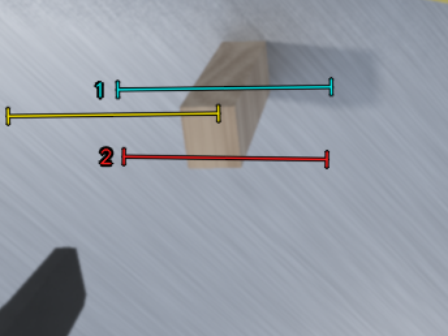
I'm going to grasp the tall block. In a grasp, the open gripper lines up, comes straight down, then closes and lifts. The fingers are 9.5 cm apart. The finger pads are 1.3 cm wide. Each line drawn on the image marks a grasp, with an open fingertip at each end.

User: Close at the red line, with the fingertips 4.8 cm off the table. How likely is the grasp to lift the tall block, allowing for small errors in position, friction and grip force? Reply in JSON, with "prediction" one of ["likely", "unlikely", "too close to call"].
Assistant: {"prediction": "unlikely"}
